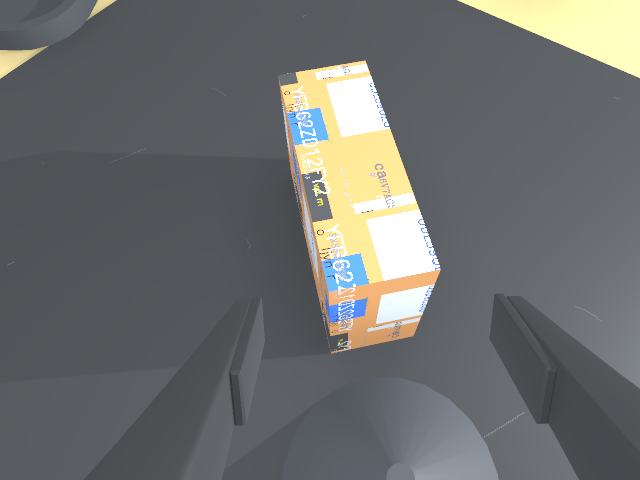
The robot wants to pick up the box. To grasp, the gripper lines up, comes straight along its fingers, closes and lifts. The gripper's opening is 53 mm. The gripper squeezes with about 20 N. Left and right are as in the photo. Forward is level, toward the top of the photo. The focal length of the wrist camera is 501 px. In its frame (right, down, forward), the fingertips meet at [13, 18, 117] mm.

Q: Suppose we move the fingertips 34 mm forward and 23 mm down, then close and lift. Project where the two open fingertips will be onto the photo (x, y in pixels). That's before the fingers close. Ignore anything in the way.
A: [279, 241] and [452, 238]

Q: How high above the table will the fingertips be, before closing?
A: 48 mm

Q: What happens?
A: It's held firmly, and lifts cleanly.

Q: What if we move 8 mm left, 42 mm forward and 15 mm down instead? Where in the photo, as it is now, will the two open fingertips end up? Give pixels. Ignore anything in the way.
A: [251, 203] and [427, 200]

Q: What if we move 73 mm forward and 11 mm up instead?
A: [272, 63] and [458, 59]
